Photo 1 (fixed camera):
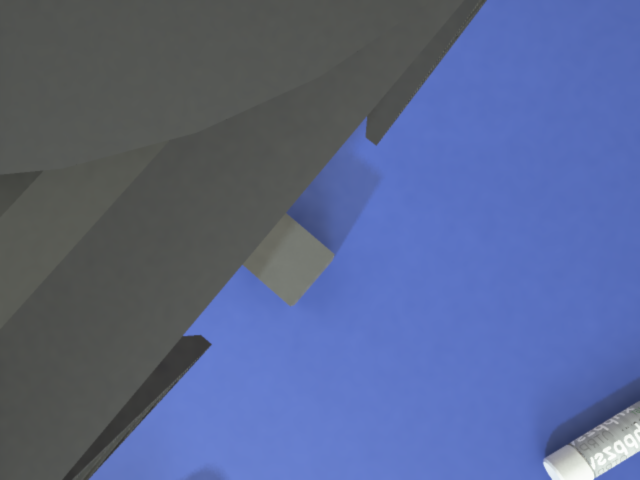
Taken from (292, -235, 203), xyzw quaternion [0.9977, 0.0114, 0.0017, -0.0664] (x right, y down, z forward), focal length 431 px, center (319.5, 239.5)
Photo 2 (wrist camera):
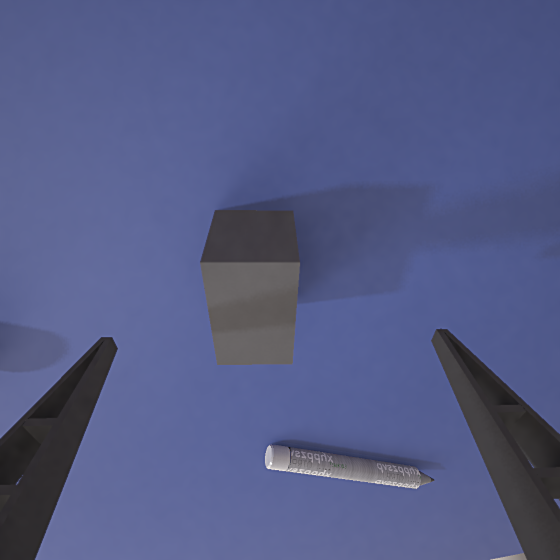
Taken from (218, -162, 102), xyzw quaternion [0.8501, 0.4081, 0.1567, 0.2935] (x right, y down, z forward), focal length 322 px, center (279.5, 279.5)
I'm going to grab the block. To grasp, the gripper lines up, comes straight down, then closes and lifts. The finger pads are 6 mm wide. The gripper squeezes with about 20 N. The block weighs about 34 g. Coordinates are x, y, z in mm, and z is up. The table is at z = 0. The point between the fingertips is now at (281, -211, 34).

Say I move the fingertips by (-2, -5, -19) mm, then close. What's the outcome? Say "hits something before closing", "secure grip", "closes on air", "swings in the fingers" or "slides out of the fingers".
secure grip

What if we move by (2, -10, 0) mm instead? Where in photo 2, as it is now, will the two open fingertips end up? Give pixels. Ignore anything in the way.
(101, 358) and (405, 351)

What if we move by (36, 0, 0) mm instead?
(199, 391) and (469, 383)
